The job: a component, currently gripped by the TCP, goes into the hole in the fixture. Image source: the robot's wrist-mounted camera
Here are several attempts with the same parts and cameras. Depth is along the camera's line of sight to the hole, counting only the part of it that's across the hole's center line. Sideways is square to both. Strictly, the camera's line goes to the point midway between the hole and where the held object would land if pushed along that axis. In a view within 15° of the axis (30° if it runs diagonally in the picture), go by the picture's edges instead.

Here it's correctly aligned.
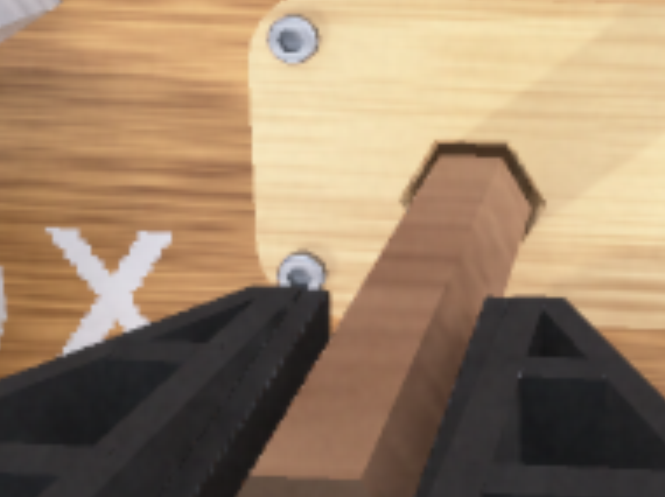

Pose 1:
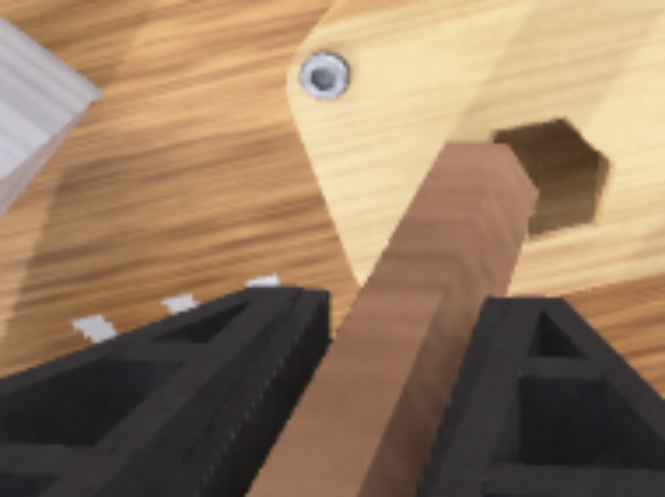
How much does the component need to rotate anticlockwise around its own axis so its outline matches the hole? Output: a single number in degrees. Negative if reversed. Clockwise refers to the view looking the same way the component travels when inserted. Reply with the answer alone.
+15
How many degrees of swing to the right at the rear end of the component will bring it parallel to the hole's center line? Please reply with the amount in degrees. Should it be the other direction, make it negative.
+3
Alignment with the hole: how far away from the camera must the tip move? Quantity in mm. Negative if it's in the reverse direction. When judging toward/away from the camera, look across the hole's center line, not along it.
-2.1
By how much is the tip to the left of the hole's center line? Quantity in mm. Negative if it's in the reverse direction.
+7.2
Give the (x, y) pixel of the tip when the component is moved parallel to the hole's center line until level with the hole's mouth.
(480, 183)
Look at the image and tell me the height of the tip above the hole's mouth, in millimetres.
1.9
